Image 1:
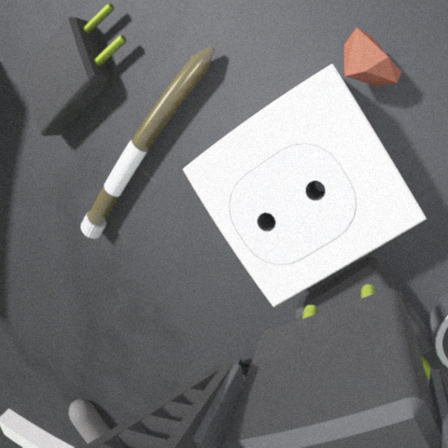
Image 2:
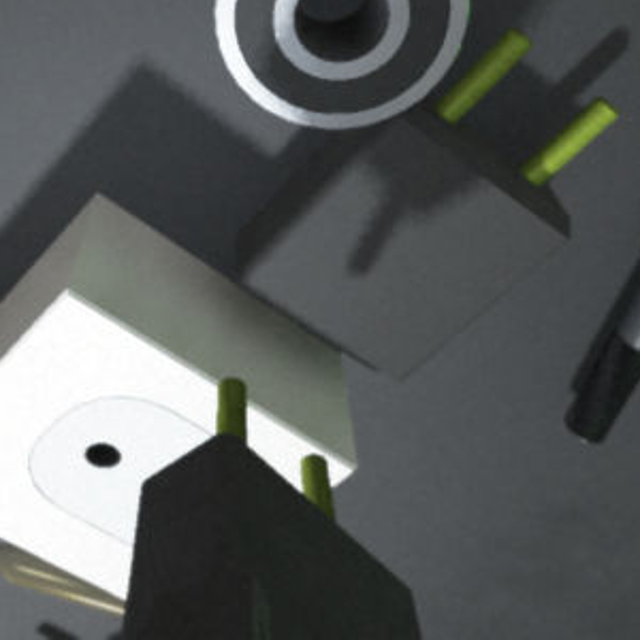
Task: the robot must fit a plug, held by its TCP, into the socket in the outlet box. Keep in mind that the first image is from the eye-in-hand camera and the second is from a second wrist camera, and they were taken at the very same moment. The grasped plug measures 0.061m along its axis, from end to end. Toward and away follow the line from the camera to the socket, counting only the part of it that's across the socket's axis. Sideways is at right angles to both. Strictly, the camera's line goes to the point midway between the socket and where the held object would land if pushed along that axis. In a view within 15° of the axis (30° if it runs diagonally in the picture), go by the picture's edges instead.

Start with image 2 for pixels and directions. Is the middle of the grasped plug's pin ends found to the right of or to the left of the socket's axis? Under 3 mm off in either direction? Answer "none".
right

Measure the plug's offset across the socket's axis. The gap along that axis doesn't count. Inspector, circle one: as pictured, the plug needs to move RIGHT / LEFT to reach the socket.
Left

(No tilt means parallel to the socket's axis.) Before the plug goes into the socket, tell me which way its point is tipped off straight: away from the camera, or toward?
Away

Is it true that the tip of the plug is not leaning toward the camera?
Yes

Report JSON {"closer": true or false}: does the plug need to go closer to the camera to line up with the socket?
{"closer": false}

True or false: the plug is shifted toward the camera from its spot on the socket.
True

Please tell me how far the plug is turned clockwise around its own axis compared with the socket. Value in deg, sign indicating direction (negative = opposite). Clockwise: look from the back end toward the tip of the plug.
10

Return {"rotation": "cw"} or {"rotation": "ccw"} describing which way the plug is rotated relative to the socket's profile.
{"rotation": "cw"}

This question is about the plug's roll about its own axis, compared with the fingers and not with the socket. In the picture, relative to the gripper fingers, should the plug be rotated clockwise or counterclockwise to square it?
It should be rotated clockwise.

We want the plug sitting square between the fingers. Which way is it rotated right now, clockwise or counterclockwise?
Right now it's rotated counterclockwise, by 21°.

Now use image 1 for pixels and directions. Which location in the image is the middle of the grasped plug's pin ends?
(339, 300)

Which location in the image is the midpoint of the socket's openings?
(290, 206)

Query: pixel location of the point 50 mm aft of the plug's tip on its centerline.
(330, 418)

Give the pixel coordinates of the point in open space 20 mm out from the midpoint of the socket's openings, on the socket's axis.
(273, 221)

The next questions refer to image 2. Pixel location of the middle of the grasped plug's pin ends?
(273, 424)

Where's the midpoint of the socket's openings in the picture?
(148, 481)

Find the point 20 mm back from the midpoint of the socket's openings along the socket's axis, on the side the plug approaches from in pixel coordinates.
(132, 598)

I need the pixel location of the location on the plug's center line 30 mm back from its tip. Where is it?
(286, 629)

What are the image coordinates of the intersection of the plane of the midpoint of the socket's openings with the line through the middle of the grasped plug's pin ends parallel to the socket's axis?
(272, 381)

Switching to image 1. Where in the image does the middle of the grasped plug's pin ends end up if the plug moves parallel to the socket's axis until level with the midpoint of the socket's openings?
(341, 289)
